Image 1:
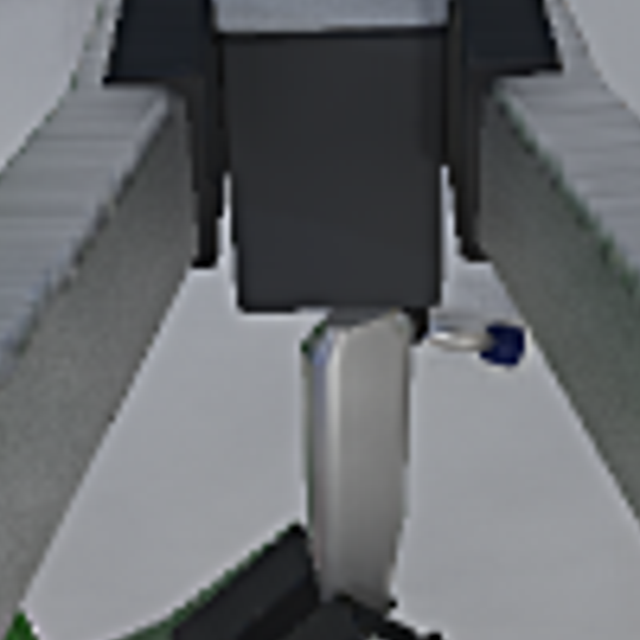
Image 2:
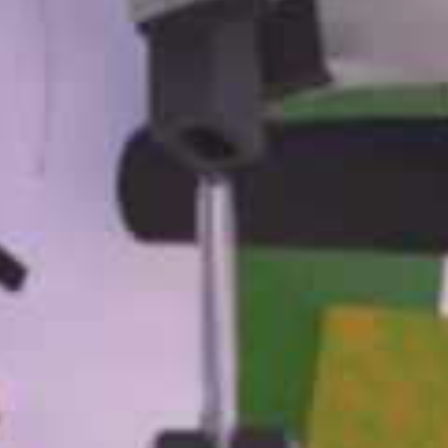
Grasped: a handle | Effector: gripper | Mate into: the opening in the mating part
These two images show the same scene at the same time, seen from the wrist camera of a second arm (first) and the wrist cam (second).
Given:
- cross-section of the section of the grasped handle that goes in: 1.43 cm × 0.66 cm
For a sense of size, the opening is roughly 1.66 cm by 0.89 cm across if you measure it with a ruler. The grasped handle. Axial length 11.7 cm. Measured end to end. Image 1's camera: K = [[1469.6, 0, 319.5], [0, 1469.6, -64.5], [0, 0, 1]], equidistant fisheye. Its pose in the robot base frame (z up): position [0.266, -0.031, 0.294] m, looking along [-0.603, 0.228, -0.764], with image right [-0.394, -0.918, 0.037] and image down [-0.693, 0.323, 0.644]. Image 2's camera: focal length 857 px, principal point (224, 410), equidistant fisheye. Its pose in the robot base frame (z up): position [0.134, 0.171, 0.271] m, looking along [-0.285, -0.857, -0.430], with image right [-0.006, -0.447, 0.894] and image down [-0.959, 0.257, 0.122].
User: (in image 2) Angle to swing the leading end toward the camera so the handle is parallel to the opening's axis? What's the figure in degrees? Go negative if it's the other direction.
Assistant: 1

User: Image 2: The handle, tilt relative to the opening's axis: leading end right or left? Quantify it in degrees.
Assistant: 0 degrees

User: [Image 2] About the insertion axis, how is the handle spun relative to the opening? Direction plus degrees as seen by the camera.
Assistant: CW 25°

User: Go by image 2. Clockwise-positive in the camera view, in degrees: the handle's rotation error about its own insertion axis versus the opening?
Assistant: 25°

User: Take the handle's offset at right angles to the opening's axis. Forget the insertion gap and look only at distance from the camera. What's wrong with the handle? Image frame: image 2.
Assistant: Too far from the camera.

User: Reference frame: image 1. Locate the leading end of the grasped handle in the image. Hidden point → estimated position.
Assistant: (357, 313)

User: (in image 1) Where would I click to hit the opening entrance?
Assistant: (338, 266)

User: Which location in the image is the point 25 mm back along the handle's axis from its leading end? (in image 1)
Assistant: (357, 452)

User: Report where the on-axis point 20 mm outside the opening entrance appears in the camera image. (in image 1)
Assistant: (342, 386)

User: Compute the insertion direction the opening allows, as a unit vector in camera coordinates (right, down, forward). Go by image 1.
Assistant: [-0.03, -0.88, -0.47]

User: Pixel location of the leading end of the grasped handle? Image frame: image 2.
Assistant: (214, 182)

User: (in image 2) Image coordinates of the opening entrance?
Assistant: (208, 145)

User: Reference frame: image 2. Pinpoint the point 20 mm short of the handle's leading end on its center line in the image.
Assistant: (217, 277)

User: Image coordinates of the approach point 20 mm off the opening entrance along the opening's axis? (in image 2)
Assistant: (211, 238)

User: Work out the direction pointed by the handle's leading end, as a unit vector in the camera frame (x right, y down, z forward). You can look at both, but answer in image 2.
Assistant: [-0.03, -0.99, 0.16]

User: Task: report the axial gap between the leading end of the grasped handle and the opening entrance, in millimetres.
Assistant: 7.5 mm

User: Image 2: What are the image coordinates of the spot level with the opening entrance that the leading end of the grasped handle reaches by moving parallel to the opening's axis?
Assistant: (213, 148)

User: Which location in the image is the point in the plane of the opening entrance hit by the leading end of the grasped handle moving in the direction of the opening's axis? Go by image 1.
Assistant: (356, 266)
